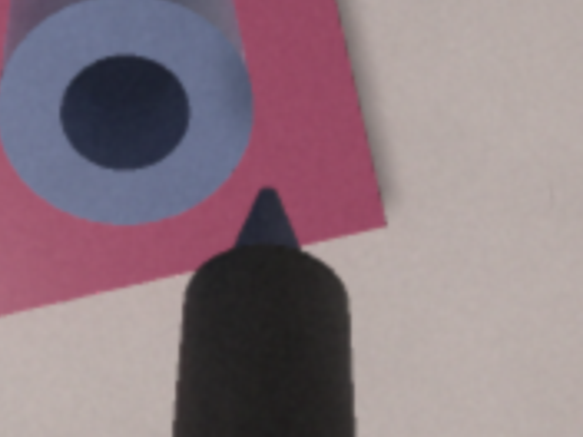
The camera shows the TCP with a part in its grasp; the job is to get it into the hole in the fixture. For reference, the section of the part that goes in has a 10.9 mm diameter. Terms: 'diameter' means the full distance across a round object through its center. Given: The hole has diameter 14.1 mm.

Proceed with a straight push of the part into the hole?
Not yet. Swing the part's back end 7° right and 8° closer to the camera, pivoting on its tip. Shift the part 14 mm left and 12 mm closer to the camera. Then guide it straight in.
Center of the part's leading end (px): (268, 193)
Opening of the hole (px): (125, 113)
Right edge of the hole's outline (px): (189, 105)
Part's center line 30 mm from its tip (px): (264, 395)
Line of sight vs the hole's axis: 27°
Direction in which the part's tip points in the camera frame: [0.10, -0.55, 0.83]
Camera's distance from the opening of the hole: 16.3 cm

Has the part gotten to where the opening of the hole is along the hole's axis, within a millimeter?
Yes
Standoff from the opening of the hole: 0 mm
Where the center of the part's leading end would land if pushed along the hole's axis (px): (267, 192)
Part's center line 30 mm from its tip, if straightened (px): (301, 357)
